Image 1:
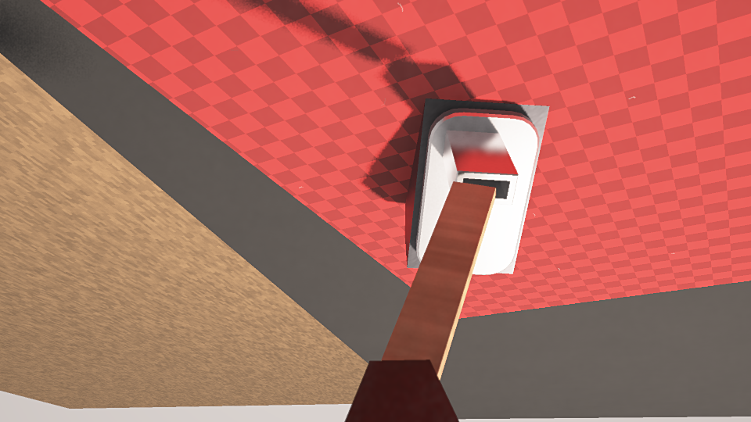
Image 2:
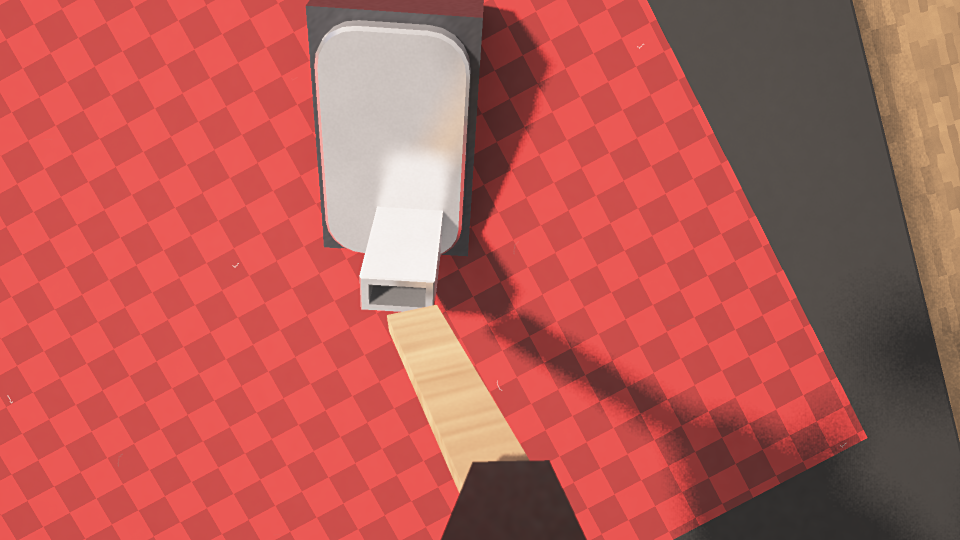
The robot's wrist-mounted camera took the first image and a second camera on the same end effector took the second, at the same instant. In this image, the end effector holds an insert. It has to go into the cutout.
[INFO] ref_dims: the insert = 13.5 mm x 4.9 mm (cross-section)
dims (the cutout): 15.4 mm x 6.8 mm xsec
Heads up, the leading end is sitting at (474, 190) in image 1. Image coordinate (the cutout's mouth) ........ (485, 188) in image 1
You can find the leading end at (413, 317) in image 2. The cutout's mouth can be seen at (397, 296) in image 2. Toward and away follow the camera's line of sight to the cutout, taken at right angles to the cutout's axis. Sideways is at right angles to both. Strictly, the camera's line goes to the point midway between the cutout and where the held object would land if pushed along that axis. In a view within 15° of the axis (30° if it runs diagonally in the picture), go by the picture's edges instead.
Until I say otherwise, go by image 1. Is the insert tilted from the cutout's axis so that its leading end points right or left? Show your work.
Leading end at (474, 190)
50 mm back along its center line: (432, 307)
If it were straight, that would be at (502, 285)
The difference has a component of 75.2 px left
At about 4.02 px/mm, that's 75.2 / 4.02 = 18.7 mm
Its rear end leans asin(18.7 / 50) = 22° that way, so its leading end points right
Answer: right

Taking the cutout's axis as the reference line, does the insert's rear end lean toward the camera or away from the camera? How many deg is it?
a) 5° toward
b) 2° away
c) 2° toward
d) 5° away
d

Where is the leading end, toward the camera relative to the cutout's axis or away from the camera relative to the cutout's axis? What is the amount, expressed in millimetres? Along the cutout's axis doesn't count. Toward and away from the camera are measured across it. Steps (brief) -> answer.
Image 1: leading end at (474, 190), cutout at (485, 188)
Image 2: leading end at (413, 317), cutout at (397, 296)
Let g be the gap along the axis, d the offset away from image 1's camera, and s the offset to the right in image 1
s ≈ -3.6 mm
In image 1 it looks -0.6 mm out along the axis: 0.48 g + 0.88 d + 0.02 s = -0.6
In image 2 it looks 5.0 mm out along the axis: 0.63 g - 0.66 d + 0.42 s = 5.0
Solving: g = 6.2 mm, d = -4.0 mm
Answer: toward, 4.0 mm

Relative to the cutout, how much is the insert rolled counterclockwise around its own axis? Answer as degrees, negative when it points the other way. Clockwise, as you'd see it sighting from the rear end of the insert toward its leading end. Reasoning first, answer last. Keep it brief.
Across its leading end, its midline runs from (453, 187) to (495, 193)
Matched to the cutout, that would run from (453, 185) to (495, 195)
So it's rolled about 6° counterclockwise
Answer: 6

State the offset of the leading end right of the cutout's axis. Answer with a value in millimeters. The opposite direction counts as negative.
-3.6

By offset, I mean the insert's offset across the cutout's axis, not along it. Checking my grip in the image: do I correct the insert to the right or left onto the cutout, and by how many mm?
Right, 3.6 mm
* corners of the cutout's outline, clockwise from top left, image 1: (463, 178), (510, 180), (506, 199), (460, 196)
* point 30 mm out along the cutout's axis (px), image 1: (501, 237)
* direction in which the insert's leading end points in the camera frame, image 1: [0.33, -0.63, 0.70]
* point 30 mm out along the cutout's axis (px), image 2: (383, 373)
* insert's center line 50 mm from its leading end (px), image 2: (467, 424)
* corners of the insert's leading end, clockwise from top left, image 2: (386, 315), (436, 304), (438, 320), (389, 331)
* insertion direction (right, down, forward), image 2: [0.02, -0.59, 0.81]
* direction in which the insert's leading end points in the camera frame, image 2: [-0.30, -0.38, 0.87]
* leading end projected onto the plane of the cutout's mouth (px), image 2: (415, 303)
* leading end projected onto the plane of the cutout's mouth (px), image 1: (471, 181)

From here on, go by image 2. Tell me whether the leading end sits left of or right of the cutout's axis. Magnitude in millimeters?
right, 5.1 mm

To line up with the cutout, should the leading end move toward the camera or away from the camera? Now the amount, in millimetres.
toward, 1.6 mm

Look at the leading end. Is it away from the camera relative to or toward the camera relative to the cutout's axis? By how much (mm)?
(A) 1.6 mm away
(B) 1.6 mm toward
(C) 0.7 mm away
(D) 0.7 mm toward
A
